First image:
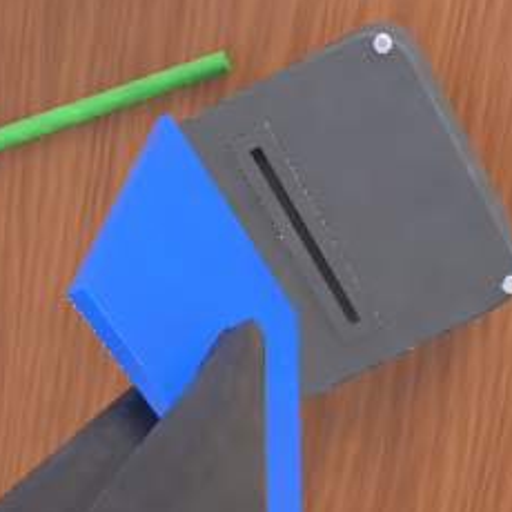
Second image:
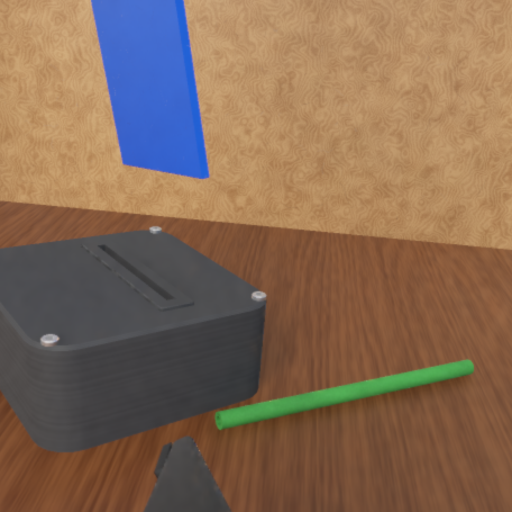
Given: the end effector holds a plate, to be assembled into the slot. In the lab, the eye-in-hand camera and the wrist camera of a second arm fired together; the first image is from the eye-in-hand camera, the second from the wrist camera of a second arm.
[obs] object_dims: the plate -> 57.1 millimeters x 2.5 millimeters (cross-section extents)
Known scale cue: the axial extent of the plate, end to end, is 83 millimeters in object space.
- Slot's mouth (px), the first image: [306, 237]
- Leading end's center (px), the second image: [161, 170]
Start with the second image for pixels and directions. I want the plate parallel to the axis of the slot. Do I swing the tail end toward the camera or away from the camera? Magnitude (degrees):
5 degrees toward
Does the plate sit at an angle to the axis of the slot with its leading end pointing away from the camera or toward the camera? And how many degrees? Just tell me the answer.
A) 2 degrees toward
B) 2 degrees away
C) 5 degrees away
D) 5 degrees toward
D
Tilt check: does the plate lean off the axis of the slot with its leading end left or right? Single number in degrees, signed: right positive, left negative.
11
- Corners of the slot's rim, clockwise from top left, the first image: [249, 151], [259, 146], [360, 320], [350, 325]
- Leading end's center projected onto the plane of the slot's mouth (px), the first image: [268, 174]
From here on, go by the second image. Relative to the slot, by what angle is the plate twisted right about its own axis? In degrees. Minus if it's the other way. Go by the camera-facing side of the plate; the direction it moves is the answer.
-1
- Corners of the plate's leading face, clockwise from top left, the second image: [122, 164], [129, 163], [209, 177], [201, 179]
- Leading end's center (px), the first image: [230, 220]
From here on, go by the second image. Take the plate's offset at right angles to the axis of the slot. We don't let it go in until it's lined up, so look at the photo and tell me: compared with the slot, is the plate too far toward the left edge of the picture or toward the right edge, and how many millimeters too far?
Toward the right edge, 9 mm
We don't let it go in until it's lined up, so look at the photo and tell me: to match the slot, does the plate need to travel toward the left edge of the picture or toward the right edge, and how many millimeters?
Toward the left edge, 9 mm
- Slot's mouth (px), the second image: [133, 269]
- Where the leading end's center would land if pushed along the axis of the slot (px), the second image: [160, 290]
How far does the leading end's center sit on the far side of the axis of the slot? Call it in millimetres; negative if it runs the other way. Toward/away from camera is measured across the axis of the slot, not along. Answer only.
-19
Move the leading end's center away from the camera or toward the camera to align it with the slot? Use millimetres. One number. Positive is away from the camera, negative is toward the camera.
19
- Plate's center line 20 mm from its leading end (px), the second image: [150, 104]
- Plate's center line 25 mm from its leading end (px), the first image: [223, 268]
